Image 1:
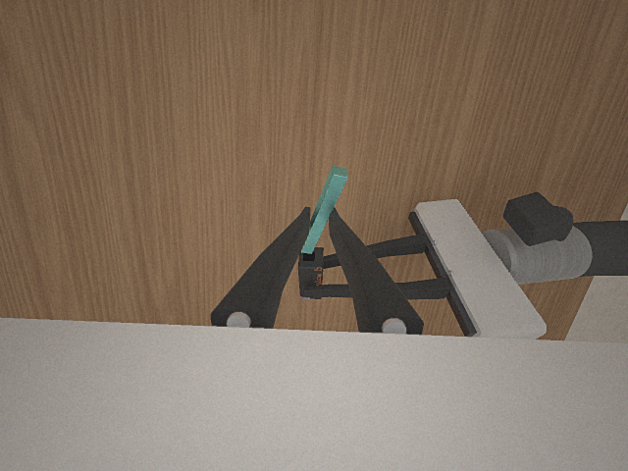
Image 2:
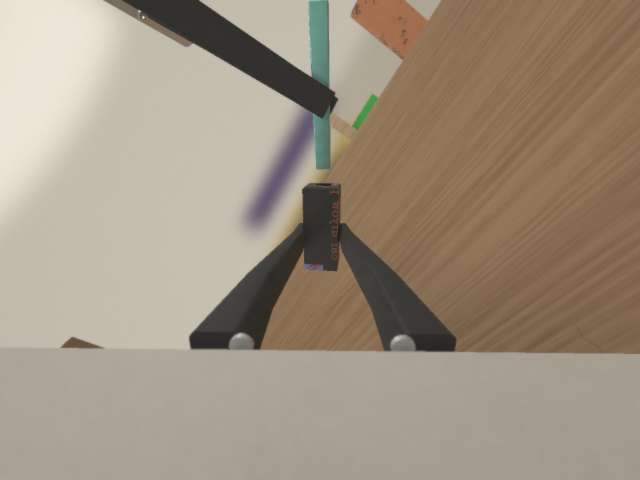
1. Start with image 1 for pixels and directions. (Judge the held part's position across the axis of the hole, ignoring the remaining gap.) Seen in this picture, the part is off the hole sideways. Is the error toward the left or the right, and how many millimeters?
Toward the left, 2.0 mm

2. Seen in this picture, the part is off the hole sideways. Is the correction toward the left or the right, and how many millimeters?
Toward the right, 2.0 mm

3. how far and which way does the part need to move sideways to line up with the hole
2.0 mm right

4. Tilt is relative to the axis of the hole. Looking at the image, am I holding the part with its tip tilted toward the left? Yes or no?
Yes

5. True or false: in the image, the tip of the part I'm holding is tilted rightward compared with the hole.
False

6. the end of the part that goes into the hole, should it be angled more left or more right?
right
